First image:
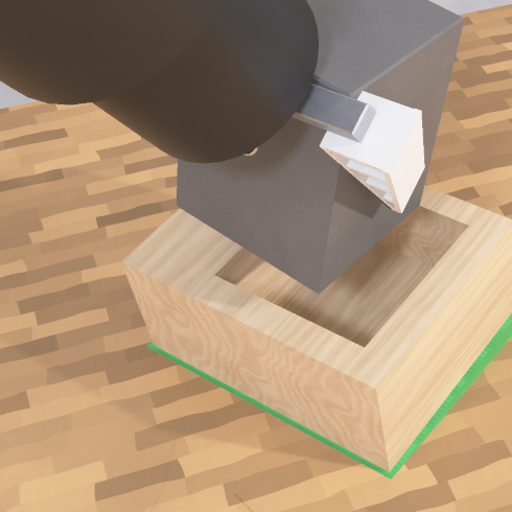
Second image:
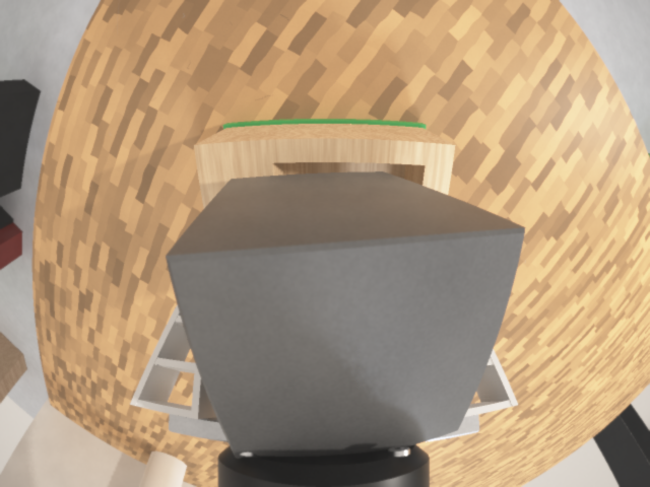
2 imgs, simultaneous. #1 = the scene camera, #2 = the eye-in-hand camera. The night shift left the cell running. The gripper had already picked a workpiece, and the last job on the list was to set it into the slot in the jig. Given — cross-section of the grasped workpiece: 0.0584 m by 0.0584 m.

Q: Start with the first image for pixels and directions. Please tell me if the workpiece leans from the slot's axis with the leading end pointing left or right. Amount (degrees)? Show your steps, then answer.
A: Leading end at [301, 207]
50 mm back along its center line: [318, 84]
If it were straight, that would be at [276, 86]
The difference has a component of 40.9 px right
At about 3.3 px/mm, that's 40.9 / 3.3 = 12.4 mm
Its rear end leans asin(12.4 / 50) = 14° that way, so its leading end points left
So: 14 deg left
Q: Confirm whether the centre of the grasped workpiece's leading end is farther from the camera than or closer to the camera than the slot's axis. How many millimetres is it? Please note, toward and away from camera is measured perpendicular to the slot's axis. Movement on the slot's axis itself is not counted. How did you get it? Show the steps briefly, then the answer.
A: The first image: leading end at [301, 207], slot at [342, 250]
The second image: leading end at [311, 246], slot at [347, 231]
Let g be the gap along the axis, d the offset away from the first image's camera, and s the offset to the right in the first image
s ≈ -11.1 mm
In the first image it looks 16.5 mm out along the axis: 0.71 g + 0.71 d + 0.02 s = 16.5
In the second image it looks 3.8 mm out along the axis: 0.48 g - 0.72 d - 0.5 s = 3.8
Solving: g = 12.7 mm, d = 10.9 mm
So: 10.9 mm farther
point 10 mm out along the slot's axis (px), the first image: [339, 229]
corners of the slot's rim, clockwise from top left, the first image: [214, 275], [324, 167], [469, 225], [364, 347]
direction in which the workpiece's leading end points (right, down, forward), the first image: [-0.16, 0.70, 0.70]
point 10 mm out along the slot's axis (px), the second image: [349, 242]
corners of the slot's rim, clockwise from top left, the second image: [272, 163], [425, 165], [406, 285], [282, 286]
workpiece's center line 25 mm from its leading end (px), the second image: [321, 273]
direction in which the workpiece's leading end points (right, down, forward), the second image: [-0.18, -0.34, 0.92]
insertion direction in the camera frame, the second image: [0.00, -0.51, 0.86]
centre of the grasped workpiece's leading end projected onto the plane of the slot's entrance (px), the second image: [312, 231]
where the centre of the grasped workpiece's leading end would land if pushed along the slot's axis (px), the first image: [306, 234]
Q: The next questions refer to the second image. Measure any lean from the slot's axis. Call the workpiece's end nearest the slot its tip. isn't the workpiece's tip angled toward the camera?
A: no
